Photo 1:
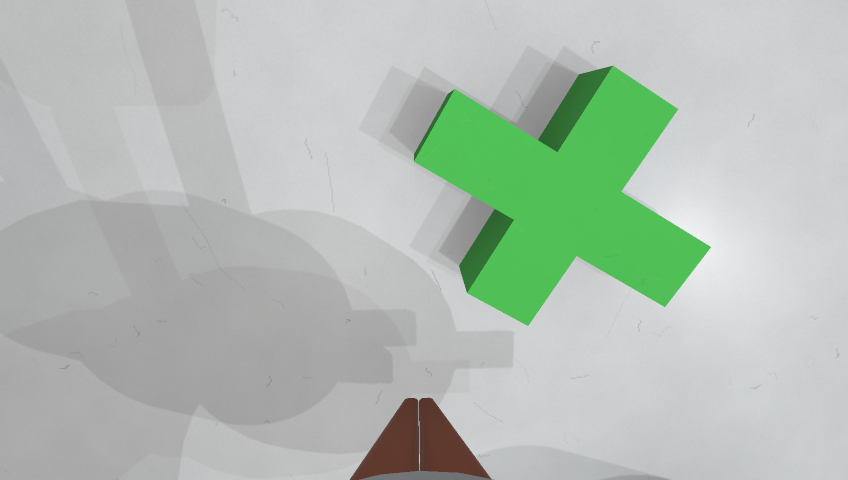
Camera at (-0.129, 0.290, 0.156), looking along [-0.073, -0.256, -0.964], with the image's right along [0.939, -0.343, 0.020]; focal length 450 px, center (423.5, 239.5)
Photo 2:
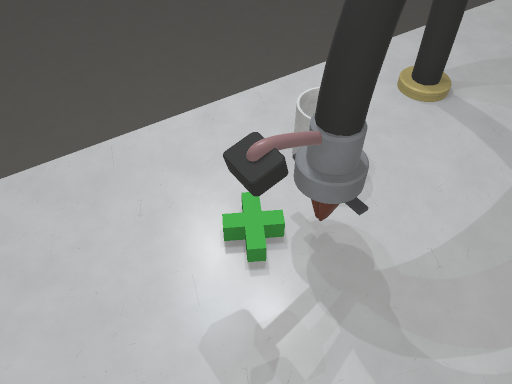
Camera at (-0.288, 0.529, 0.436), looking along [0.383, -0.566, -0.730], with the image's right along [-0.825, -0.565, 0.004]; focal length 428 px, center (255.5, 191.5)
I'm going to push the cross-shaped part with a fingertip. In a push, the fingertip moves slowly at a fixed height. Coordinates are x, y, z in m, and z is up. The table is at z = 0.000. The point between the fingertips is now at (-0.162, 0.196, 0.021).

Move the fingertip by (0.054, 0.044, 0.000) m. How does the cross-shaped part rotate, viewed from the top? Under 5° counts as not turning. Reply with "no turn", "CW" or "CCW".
no turn
